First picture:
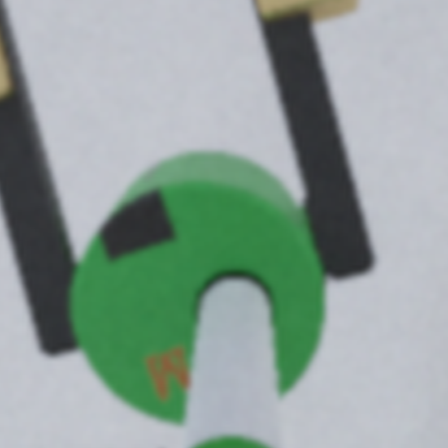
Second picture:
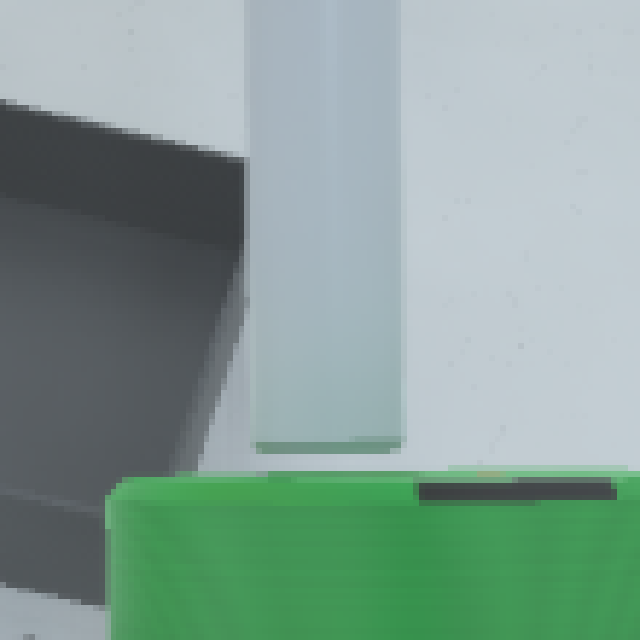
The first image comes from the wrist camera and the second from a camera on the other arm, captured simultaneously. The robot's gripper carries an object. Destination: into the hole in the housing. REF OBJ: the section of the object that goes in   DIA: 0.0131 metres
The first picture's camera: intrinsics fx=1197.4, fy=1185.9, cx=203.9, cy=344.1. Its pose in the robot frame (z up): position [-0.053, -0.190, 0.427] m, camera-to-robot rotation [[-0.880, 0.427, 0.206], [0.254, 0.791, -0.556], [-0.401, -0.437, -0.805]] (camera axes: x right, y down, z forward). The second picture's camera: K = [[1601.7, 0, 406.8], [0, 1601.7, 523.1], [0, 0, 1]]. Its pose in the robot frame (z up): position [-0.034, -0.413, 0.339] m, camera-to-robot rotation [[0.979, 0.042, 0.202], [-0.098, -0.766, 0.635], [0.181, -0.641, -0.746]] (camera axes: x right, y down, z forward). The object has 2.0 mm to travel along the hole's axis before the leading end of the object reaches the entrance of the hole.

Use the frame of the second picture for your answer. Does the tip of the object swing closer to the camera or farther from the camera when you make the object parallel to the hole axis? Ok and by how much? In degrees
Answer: 0 degrees
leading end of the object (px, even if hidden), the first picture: (235, 310)
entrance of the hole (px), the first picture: (235, 308)
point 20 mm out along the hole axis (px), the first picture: (234, 333)
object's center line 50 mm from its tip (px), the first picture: (233, 385)
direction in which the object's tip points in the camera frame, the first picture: [0.03, -0.26, 0.97]
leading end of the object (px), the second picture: (329, 452)
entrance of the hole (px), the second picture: (329, 475)
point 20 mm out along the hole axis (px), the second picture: (326, 237)
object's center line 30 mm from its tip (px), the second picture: (324, 92)
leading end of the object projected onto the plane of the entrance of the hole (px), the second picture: (329, 475)
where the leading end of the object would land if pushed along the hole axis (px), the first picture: (235, 308)

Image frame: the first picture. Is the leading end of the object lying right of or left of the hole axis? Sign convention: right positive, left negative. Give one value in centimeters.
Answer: 0.0
